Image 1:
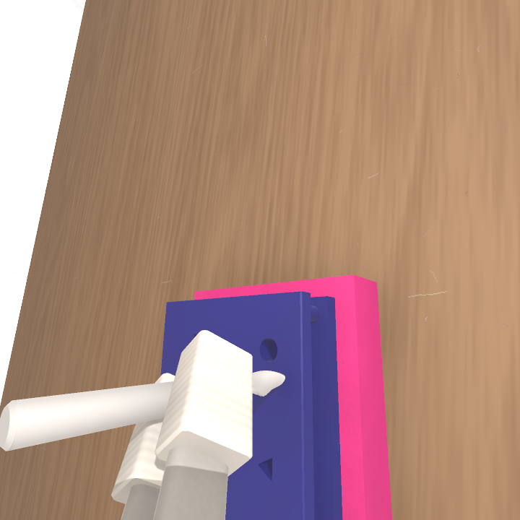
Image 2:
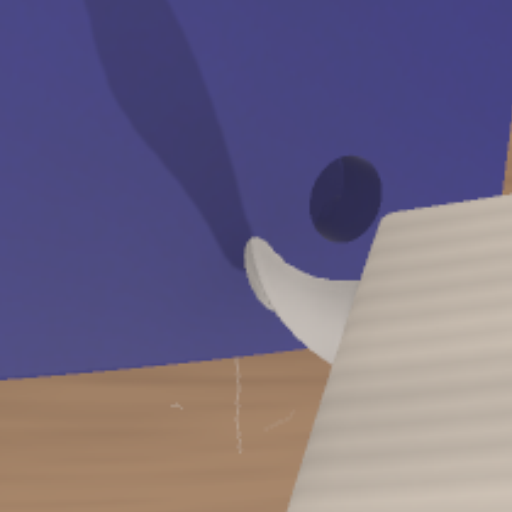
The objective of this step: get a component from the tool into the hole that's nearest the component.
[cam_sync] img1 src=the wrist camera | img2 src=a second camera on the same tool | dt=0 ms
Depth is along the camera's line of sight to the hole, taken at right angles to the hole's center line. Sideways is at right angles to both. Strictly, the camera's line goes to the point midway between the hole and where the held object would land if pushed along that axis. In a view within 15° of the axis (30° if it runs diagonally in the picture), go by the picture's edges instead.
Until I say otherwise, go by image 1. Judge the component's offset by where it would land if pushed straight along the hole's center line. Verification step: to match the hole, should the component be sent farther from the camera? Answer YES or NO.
YES
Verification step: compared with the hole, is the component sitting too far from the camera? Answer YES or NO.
NO
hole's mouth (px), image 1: (268, 349)
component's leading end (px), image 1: (276, 380)
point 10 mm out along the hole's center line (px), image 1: (246, 350)
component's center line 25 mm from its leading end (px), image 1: (209, 392)
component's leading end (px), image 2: (265, 274)
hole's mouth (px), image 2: (346, 199)
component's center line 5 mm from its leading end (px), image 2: (304, 296)
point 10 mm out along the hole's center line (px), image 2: (429, 234)
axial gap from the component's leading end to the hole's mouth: 2 mm
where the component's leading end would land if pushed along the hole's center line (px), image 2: (251, 266)
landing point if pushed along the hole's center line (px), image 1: (281, 380)
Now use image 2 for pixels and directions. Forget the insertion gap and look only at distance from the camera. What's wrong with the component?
Too close to the camera.
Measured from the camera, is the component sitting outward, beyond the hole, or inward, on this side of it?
Inward
